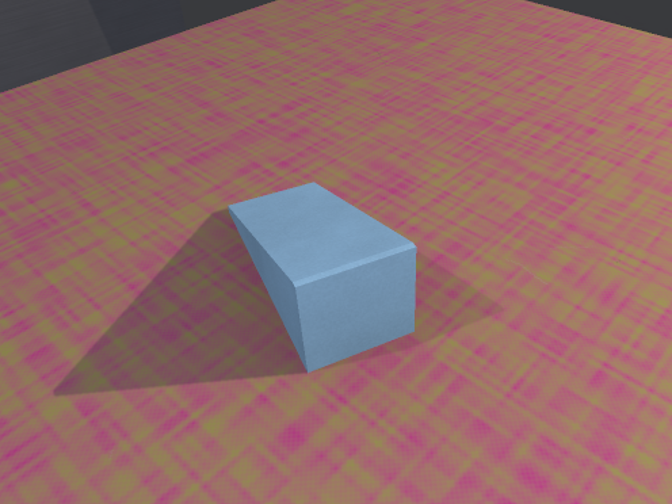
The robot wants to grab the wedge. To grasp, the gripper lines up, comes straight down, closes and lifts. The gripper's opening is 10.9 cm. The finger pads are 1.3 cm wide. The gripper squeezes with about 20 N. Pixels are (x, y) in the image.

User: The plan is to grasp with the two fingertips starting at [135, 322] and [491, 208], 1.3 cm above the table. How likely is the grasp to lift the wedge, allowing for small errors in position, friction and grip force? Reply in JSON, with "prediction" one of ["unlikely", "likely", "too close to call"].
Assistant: {"prediction": "likely"}
